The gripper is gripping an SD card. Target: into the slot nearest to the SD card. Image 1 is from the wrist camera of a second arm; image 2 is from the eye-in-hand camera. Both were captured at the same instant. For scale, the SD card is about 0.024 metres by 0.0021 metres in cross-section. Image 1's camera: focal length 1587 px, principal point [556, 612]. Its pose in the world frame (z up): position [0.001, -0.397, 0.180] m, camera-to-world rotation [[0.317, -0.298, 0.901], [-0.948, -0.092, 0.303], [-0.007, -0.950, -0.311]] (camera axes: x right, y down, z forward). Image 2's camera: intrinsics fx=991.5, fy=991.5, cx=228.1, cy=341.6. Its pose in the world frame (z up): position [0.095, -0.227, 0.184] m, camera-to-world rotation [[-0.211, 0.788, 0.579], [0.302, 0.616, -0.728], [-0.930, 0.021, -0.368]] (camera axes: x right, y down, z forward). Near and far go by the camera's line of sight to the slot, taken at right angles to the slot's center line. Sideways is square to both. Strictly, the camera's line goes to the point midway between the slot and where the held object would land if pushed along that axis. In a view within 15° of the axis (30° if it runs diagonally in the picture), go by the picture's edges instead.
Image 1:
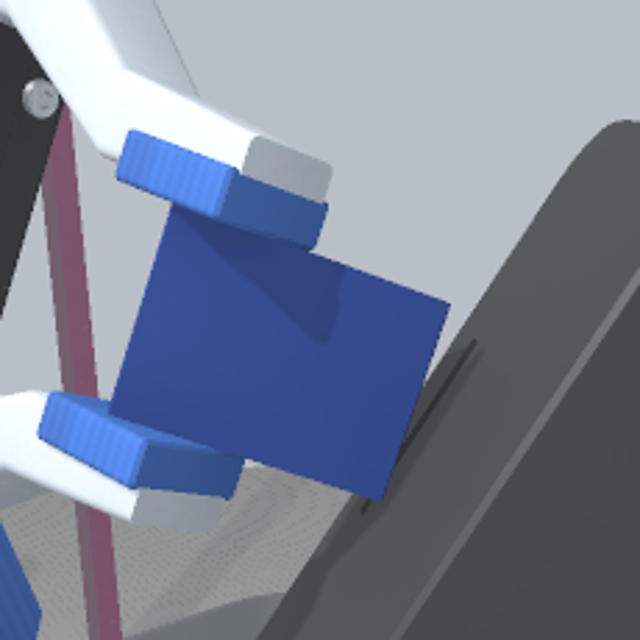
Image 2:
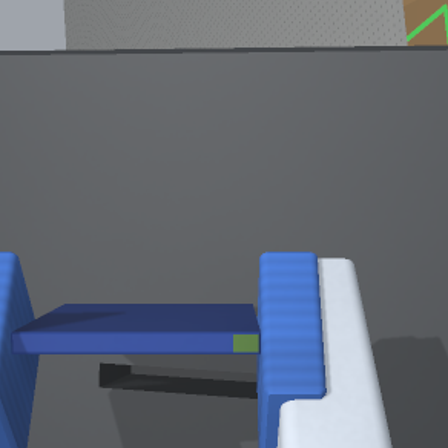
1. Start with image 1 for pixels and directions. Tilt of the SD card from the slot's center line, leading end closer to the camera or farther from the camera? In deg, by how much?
closer, 1.2 deg
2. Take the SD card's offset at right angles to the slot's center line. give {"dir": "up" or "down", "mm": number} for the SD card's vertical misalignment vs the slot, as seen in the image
{"dir": "up", "mm": 2.3}
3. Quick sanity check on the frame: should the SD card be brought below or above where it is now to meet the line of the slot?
Below
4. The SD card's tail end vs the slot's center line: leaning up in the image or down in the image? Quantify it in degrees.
down, 13.9 deg
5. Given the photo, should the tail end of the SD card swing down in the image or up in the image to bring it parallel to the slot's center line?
up
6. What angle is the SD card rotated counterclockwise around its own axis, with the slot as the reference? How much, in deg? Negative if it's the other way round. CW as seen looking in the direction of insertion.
1.6
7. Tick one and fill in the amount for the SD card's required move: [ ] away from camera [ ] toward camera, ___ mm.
Away from camera, 9.7 mm
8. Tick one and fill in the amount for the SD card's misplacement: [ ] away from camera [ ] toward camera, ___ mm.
Toward camera, 9.7 mm
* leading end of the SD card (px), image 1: [415, 403]
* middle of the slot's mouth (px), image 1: [417, 427]
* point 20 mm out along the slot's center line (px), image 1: [276, 336]
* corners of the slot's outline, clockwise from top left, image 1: [473, 338], [478, 342], [362, 516], [359, 510]
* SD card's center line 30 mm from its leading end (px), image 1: [157, 314]
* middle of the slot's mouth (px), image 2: [189, 381]
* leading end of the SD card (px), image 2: [159, 311]
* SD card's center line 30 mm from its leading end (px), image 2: [137, 341]
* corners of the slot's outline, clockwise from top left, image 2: [99, 362], [283, 375], [282, 400], [99, 387]
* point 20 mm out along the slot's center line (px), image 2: [139, 409]
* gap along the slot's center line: 3.9 mm
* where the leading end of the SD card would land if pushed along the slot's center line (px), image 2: [168, 309]
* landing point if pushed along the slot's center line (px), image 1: [443, 421]
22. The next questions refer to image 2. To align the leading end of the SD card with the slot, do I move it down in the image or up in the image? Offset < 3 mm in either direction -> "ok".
down
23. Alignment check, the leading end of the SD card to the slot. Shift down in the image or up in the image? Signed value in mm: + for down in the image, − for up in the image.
9.9
